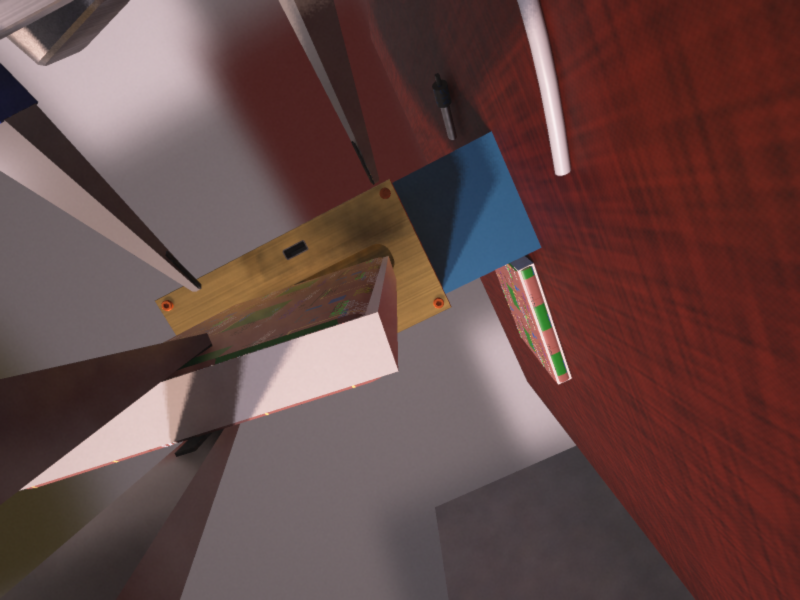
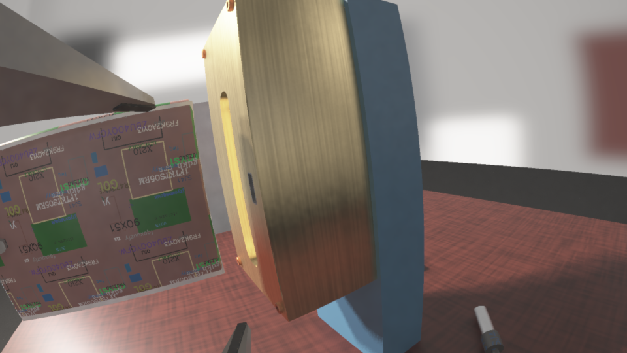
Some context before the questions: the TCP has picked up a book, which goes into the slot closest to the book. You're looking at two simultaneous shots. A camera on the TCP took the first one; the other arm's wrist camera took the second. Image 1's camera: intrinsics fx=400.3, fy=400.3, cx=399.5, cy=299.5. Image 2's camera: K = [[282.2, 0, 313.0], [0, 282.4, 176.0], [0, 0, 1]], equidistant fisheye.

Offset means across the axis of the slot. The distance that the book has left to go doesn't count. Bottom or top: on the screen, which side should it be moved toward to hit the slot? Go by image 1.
bottom

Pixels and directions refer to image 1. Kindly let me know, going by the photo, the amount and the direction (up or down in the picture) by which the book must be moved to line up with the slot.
Down, 1 mm

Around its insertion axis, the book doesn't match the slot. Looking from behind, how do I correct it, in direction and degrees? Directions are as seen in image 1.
Counter-clockwise by 8°

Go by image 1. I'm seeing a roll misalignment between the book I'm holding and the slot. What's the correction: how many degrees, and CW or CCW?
8° CCW
